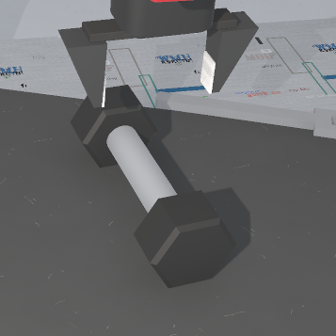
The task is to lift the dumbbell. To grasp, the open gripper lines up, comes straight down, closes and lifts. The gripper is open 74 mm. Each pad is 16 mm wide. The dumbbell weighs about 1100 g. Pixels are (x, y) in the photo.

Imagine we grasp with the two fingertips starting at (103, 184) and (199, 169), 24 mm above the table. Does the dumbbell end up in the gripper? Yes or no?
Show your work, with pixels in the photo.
Way in: clear.
The fingers overlap it by 15 mm from their tips.
Width at the pads: 23 mm
Once gripped, the pads press on it head-on.
Weight: about 1100 g
Center of mass: (146, 178), 5 mm horizontally from the middle of where it's gripped
The pads can hold that.
Answer: Yes
